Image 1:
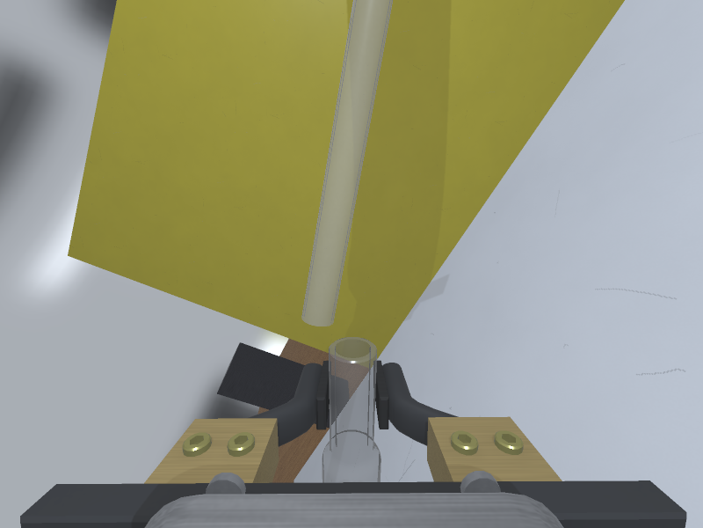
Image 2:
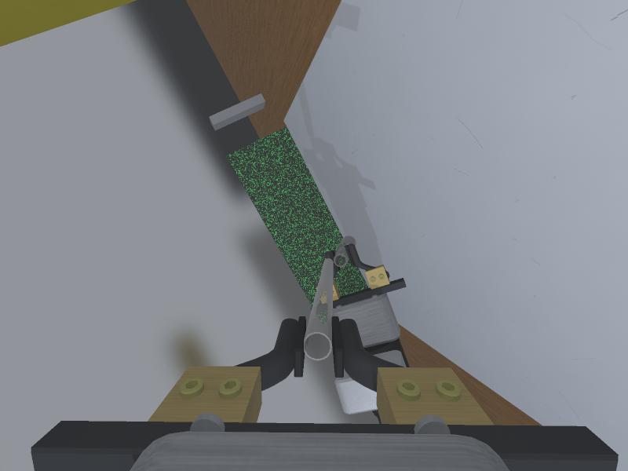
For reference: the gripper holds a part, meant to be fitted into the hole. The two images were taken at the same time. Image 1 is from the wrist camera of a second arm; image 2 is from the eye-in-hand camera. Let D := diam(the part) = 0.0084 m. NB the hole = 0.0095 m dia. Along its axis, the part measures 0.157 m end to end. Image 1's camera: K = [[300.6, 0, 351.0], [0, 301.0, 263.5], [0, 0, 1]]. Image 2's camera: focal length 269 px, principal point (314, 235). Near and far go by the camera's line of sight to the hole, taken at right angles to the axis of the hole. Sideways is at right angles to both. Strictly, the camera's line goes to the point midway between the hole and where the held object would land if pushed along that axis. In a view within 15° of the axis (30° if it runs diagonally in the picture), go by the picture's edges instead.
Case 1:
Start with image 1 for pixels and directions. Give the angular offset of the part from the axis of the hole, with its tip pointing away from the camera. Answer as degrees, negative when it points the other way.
-3
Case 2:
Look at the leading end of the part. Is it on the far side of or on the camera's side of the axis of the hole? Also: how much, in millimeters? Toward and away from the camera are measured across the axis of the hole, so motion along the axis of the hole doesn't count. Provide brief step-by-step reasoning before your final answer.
Image 1: tip at (317, 319), hole at (352, 348)
Image 2: tip at (328, 263), hole at (340, 260)
Let g be the gap along the axis, d the offset away from image 1's camera, and s the offset to the right in image 1
s ≈ -9.2 mm
In image 1 it looks 7.1 mm out along the axis: 0.86 g + 0.51 d + 0.03 s = 7.1
In image 2 it looks 6.6 mm out along the axis: 0.28 g - 0.63 d - 0.72 s = 6.6
Solving: g = 6.8 mm, d = 3.0 mm
Final answer: 3.0 mm to the far side
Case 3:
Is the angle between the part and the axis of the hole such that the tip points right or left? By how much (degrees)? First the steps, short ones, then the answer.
Tip at (317, 319)
50 mm back along its center line: (352, 119)
If it were straight, that would be at (313, 112)
The difference has a component of 39.1 px right
At about 4.41 px/mm, that's 39.1 / 4.41 = 8.9 mm
Its rear end leans asin(8.9 / 50) = 10° that way, so its tip points left
Final answer: 10° left
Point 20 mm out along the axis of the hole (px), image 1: (353, 274)
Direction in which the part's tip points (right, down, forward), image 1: [-0.18, 0.96, 0.19]
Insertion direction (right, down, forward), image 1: [-0.01, 0.97, 0.26]
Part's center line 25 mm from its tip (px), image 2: (327, 268)
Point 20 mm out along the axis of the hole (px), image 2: (337, 266)
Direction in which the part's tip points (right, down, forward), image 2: [0.07, -0.05, 1.00]
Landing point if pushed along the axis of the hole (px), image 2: (329, 261)
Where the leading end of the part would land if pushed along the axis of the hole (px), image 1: (318, 342)
